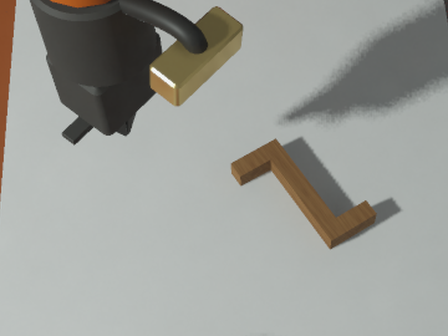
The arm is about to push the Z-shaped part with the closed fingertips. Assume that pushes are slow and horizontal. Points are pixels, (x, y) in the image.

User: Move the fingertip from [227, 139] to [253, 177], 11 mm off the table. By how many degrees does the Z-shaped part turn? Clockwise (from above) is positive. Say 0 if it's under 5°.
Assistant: -10
